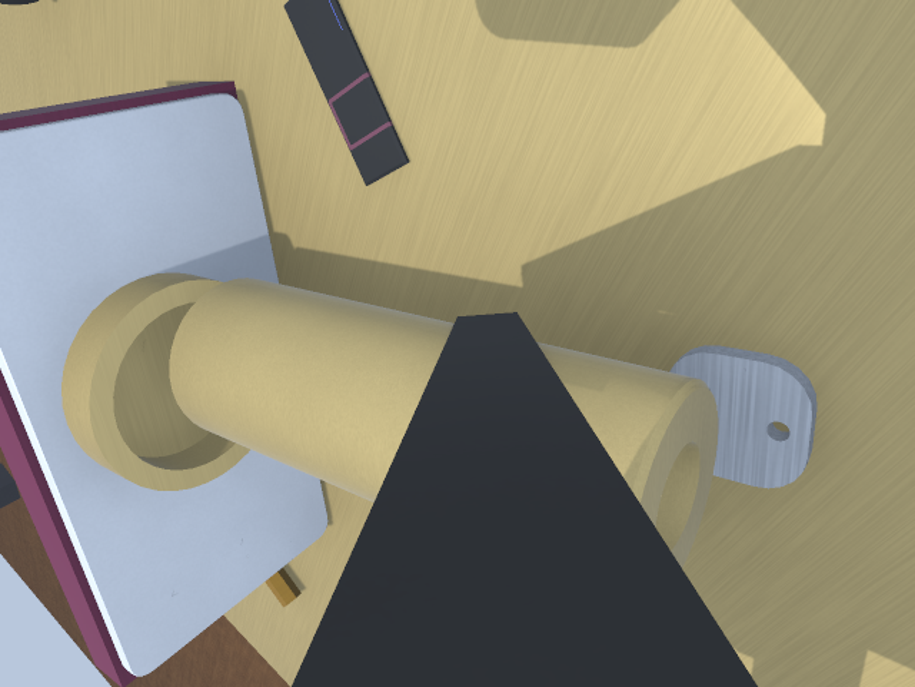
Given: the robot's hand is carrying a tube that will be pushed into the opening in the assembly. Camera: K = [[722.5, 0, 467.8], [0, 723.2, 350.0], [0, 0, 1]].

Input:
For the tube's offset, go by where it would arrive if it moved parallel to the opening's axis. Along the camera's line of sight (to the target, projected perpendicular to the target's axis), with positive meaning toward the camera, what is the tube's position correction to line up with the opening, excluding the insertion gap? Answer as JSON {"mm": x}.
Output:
{"mm": 7.8}

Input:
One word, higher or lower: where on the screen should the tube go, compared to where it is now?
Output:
lower
